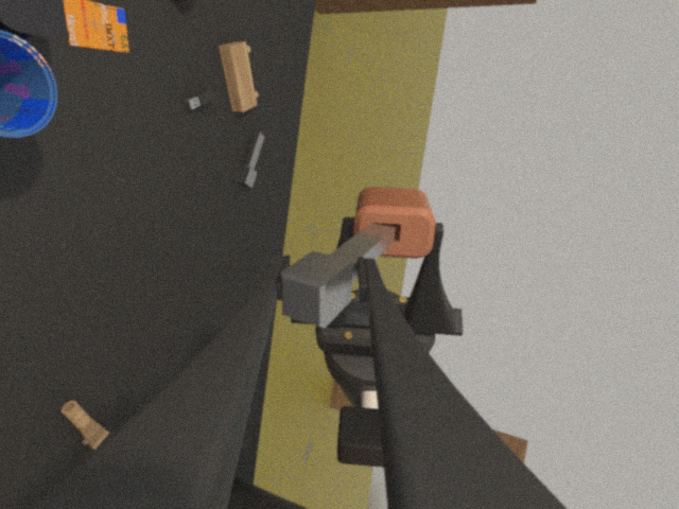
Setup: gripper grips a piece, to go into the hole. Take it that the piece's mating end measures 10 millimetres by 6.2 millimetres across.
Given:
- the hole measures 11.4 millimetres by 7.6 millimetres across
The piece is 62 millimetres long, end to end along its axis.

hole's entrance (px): [386, 232]
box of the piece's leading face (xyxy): [371, 223, 394, 240]
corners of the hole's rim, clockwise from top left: [372, 222], [401, 224], [399, 241], [371, 240]
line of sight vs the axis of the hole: 22°
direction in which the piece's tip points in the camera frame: [0.45, -0.35, 0.82]
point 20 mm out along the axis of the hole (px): [387, 253]
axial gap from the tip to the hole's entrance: 2.2 mm
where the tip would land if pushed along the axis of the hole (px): [382, 230]
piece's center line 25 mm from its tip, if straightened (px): [383, 259]
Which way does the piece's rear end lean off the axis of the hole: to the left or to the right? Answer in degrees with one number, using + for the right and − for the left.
-22
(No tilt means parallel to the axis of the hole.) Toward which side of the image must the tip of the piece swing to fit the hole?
Left
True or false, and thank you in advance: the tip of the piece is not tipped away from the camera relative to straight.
False
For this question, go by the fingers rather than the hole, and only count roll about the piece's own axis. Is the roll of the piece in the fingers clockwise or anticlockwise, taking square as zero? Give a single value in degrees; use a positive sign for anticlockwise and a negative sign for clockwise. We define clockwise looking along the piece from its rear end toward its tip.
0
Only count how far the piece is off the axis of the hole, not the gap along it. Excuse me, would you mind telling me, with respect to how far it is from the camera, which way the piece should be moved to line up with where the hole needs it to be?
Farther from the camera
